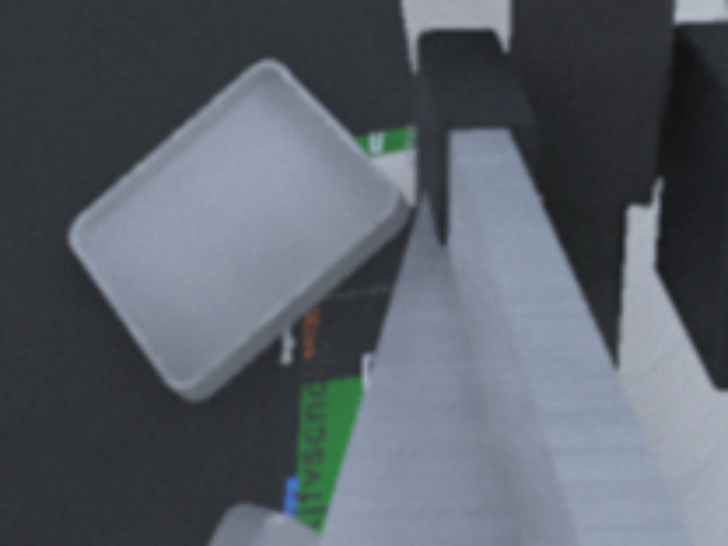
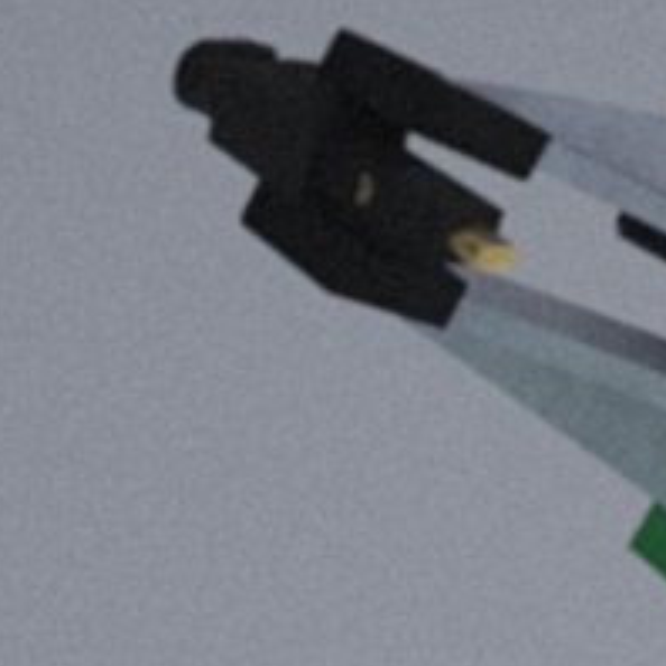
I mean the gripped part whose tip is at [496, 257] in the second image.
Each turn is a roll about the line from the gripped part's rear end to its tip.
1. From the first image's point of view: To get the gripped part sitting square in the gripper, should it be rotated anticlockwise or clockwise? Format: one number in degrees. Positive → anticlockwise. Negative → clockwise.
18

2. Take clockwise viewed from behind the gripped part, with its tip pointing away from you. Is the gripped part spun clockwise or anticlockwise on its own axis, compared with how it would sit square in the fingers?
Clockwise

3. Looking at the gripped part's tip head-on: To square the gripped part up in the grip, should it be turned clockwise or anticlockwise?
Clockwise

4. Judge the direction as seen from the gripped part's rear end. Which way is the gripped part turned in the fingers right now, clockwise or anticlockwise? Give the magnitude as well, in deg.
Clockwise, 18°
